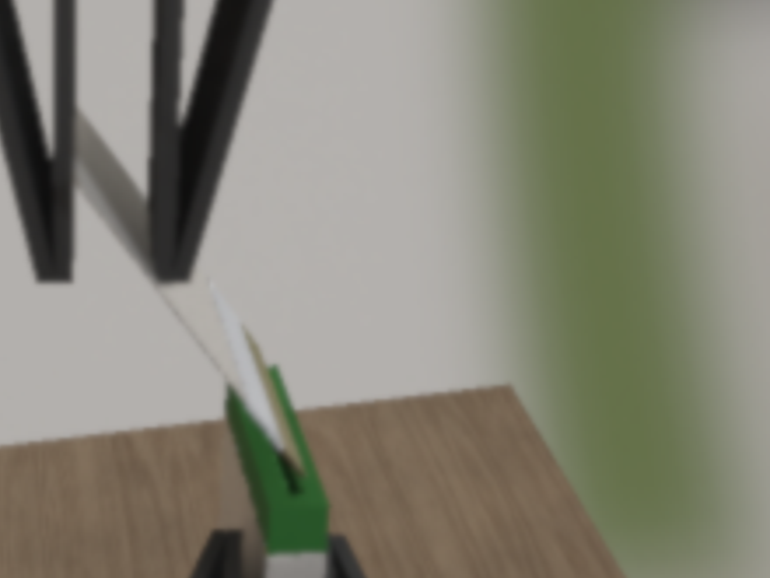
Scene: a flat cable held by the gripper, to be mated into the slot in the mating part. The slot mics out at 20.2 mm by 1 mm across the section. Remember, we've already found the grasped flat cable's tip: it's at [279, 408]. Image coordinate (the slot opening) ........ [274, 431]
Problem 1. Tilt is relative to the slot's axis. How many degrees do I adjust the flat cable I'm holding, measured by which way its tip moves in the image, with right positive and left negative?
-31°
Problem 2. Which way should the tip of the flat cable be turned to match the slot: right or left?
Left
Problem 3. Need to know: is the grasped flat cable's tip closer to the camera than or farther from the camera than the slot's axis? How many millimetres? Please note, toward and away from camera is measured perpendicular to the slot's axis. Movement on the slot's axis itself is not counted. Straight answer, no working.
closer, 1.7 mm
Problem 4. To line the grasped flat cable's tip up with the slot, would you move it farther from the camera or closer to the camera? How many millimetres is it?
farther, 1.7 mm
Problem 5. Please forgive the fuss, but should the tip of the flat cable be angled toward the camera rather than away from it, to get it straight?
Yes
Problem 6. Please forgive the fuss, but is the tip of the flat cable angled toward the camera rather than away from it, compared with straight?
No
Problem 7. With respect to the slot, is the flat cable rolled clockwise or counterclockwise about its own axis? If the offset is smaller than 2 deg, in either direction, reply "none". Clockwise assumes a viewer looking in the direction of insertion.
none
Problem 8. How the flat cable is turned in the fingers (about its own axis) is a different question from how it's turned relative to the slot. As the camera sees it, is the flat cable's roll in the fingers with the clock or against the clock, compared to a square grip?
against the clock
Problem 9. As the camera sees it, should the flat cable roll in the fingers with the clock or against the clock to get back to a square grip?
with the clock
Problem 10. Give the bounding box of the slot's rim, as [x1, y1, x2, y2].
[250, 376, 301, 493]
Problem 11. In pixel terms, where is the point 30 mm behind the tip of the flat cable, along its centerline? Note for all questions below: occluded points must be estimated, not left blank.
[103, 178]
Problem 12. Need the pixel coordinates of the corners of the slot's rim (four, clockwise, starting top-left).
[250, 377], [260, 376], [301, 492], [289, 493]
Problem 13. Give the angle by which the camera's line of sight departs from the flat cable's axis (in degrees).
52 deg
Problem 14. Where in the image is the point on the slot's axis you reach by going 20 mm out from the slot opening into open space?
[285, 238]
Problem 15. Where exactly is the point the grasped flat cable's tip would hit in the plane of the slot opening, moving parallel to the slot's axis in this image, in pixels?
[277, 441]
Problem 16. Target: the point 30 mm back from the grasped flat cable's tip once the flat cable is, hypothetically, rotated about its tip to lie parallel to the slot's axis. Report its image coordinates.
[298, 101]
